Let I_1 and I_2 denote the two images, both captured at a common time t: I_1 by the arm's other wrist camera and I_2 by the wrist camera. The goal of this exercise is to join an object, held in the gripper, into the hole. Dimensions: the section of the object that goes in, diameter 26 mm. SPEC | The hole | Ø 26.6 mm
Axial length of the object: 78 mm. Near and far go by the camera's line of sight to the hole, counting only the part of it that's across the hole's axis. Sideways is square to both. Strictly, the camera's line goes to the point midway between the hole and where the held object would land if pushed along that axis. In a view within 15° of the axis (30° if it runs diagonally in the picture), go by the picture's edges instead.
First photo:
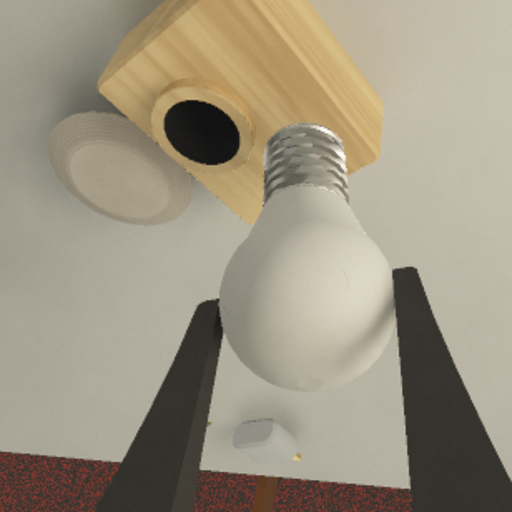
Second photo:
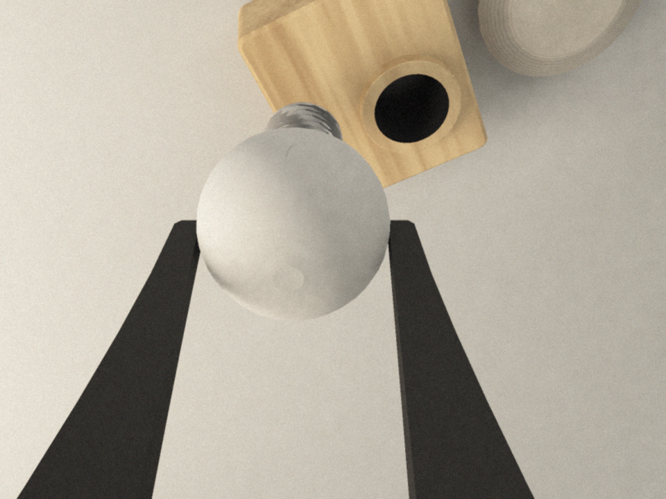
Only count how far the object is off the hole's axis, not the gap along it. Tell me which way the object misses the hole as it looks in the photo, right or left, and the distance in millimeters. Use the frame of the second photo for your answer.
Left, 37.5 millimeters
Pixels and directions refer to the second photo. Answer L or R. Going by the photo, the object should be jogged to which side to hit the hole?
R
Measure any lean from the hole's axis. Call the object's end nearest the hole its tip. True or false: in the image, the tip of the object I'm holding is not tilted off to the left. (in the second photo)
True
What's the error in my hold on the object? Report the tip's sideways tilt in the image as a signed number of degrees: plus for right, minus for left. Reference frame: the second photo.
4°
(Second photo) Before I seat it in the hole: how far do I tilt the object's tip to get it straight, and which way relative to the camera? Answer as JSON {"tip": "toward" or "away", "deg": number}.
{"tip": "toward", "deg": 10}
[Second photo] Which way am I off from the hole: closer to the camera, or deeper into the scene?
Closer to the camera.
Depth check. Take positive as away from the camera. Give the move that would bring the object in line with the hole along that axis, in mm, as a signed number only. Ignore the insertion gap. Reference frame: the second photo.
+11.9
